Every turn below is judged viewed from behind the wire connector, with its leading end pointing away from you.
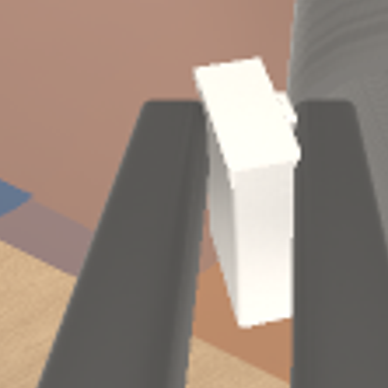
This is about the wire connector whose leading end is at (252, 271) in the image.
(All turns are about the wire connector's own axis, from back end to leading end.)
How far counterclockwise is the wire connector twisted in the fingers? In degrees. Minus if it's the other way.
16
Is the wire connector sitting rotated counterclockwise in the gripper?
yes
